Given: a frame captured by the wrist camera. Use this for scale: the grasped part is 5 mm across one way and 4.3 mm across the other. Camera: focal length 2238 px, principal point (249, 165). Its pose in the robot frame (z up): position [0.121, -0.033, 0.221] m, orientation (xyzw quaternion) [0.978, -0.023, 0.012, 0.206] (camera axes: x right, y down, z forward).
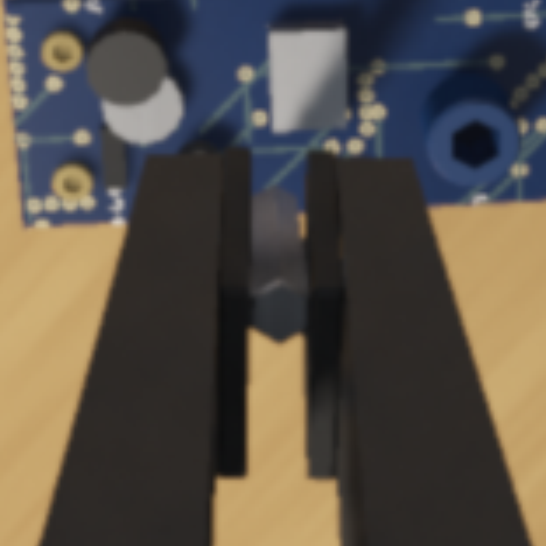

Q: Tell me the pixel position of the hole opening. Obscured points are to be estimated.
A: (475, 144)

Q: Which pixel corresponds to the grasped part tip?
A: (274, 209)

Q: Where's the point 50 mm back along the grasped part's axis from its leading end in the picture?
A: (279, 311)

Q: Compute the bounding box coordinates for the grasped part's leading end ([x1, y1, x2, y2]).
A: [251, 185, 296, 233]

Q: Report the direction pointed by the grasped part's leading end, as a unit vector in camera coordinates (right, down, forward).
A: [0.00, -0.13, 0.99]

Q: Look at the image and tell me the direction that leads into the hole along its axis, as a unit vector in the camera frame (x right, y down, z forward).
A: [-0.03, -0.40, 0.91]

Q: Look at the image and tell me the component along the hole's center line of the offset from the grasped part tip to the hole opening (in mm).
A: 1.9 mm

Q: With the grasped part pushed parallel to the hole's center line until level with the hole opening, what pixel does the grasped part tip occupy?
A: (273, 201)

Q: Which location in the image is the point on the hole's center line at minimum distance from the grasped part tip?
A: (478, 152)

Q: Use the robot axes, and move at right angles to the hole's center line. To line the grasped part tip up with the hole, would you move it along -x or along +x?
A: +x

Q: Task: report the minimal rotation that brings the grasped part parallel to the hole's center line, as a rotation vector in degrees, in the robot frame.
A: [16, 1, 0]

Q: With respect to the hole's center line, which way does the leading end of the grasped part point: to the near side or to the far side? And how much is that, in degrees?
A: far side, 16°

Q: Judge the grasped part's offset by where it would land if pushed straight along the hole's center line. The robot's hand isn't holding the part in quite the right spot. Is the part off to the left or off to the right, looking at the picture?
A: It's off to the left.

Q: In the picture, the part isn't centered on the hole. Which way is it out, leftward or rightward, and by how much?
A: Leftward, 20.1 mm

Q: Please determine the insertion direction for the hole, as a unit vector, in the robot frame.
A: [0.00, 0.00, -1.00]

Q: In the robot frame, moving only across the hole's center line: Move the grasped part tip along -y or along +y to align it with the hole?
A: +y

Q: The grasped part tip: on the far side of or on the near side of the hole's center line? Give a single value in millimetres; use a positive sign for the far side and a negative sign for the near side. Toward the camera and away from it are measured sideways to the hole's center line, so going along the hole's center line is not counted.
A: 1.5

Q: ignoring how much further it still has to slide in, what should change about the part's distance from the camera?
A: make it closer
